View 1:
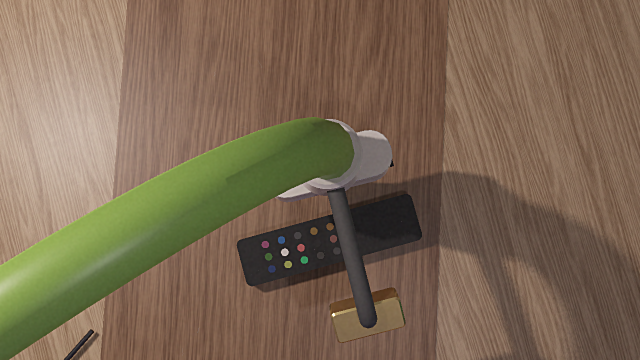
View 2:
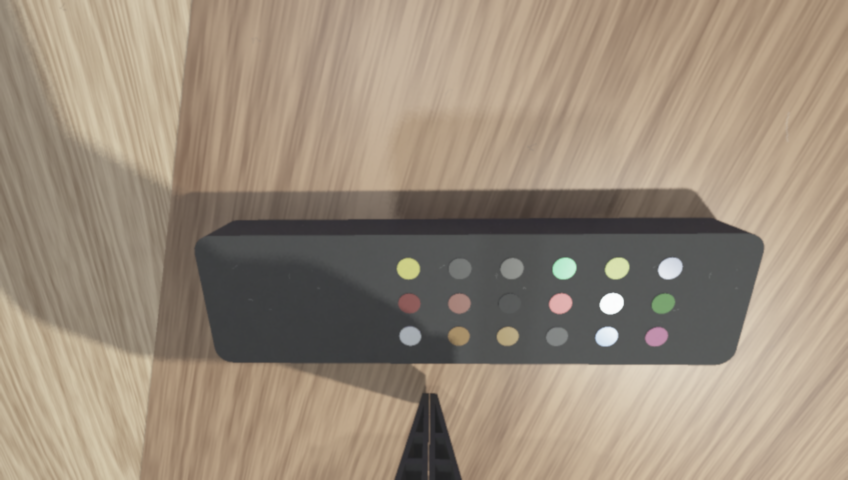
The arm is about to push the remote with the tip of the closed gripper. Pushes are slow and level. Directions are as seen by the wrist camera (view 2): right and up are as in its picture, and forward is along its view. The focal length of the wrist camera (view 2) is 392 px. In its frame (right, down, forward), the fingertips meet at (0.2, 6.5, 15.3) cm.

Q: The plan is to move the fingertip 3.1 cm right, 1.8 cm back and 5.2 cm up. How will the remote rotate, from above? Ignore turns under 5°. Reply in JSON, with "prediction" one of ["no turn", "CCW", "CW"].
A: {"prediction": "CCW"}

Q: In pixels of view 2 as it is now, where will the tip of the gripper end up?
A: (520, 278)

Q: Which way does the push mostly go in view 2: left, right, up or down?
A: up

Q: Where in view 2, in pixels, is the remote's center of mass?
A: (469, 290)

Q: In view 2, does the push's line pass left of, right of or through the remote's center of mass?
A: Right of it

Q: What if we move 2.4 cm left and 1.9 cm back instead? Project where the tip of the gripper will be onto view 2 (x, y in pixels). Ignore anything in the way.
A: (360, 429)
